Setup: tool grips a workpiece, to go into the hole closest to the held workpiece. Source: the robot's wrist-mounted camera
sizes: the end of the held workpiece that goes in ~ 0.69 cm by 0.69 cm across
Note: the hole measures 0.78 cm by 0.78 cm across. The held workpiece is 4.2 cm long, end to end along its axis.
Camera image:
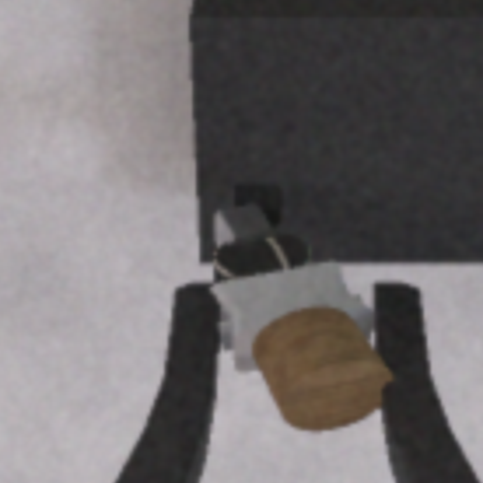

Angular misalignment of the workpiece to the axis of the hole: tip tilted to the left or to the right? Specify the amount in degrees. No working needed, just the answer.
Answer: Left, 19°
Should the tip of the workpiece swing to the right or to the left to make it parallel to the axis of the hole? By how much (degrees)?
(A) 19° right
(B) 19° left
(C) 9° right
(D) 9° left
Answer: A
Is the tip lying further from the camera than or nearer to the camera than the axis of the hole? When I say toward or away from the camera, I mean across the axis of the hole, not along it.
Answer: Nearer
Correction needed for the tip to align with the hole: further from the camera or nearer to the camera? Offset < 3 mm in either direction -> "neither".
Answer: neither
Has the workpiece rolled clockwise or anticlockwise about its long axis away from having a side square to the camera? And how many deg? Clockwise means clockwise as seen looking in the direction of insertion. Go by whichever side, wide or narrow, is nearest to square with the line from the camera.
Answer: Clockwise, 25°
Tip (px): x=237, y=226
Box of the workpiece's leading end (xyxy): [214, 202, 259, 249]
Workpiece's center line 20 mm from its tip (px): x=279, y=297
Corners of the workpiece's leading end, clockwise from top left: x=214, y=210, x=258, y=202, x=259, y=241, x=215, y=249
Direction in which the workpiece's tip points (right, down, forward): [-0.33, -0.45, 0.83]
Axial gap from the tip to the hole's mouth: 10.8 mm
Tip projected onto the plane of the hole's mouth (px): x=240, y=191
